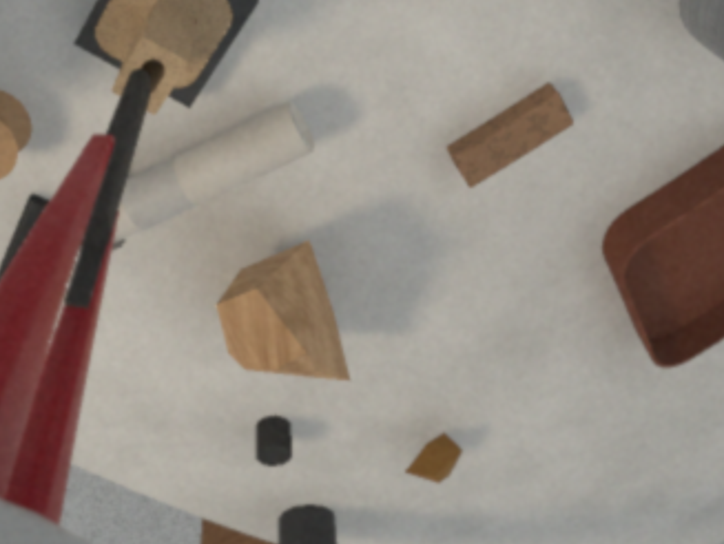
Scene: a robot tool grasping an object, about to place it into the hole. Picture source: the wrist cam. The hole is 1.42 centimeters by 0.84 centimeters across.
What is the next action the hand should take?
Swing the object's rear end 5° farther from the camera, pivoting on its leading end. Roll it 29° clockwise, as seen from its rear end. Shift the object 1.9 mm right and 3.8 mm farther from the camera. Then slide it straight in.
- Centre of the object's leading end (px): (139, 87)
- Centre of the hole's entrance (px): (149, 77)
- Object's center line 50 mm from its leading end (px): (116, 156)
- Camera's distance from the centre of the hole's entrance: 24.7 cm
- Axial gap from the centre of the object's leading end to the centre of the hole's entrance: 18.2 mm
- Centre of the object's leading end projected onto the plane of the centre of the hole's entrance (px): (147, 65)
